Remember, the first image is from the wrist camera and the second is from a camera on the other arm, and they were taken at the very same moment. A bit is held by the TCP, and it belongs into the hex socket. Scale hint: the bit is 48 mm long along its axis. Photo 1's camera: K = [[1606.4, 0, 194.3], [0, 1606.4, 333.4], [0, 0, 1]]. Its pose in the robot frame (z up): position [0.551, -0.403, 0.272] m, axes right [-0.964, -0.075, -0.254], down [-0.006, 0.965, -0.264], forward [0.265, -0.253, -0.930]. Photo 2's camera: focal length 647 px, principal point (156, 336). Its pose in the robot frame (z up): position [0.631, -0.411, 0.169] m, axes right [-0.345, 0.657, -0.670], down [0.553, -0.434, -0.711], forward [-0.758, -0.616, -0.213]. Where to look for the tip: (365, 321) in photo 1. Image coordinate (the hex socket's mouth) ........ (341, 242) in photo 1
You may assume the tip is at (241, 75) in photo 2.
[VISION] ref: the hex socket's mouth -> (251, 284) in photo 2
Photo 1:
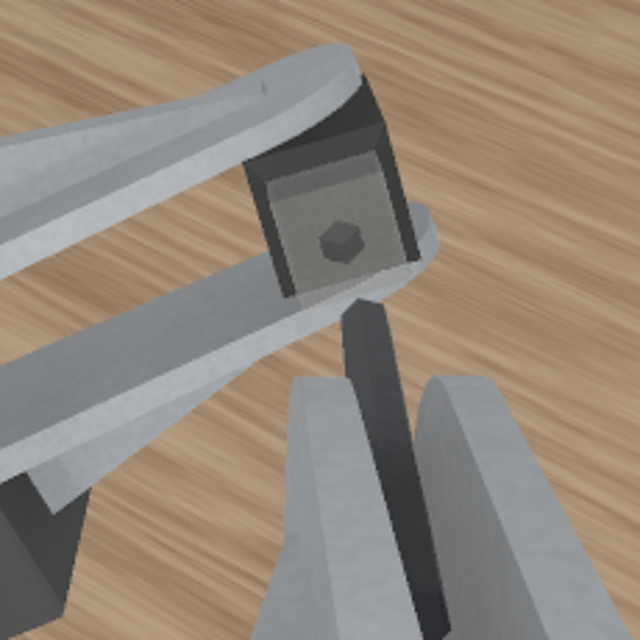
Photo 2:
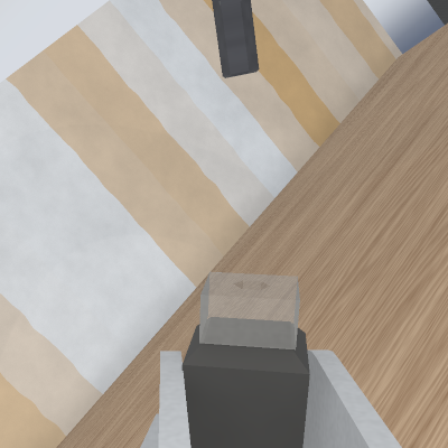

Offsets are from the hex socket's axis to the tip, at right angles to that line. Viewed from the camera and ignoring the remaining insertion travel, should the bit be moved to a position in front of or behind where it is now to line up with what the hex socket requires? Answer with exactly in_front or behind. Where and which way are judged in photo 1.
behind
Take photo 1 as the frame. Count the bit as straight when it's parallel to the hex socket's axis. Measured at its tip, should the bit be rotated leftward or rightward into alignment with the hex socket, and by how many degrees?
Leftward, 2°
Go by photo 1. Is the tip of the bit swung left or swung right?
It's swung right.
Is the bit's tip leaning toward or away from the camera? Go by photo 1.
It's leaning away from the camera.
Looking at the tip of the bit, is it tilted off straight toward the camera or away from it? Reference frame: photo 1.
Away
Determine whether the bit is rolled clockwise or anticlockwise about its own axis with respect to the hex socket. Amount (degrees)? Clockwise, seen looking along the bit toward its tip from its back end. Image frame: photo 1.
clockwise, 1°
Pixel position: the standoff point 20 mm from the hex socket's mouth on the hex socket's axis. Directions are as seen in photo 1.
(370, 346)
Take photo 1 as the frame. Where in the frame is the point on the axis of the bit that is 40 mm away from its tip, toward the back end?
(396, 540)
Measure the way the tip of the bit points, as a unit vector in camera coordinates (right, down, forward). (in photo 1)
[0.07, -0.25, 0.97]
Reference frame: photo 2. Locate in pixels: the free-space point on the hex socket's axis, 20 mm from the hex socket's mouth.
(263, 81)
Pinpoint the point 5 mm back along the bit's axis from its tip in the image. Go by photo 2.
(233, 17)
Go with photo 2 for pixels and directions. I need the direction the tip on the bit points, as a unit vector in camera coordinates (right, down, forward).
[0.18, 0.92, 0.34]
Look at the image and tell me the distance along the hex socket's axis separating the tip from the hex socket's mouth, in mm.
20.5 mm
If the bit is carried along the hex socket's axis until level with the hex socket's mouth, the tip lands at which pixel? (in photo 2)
(230, 283)
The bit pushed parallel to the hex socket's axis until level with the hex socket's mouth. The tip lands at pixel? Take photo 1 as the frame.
(336, 217)
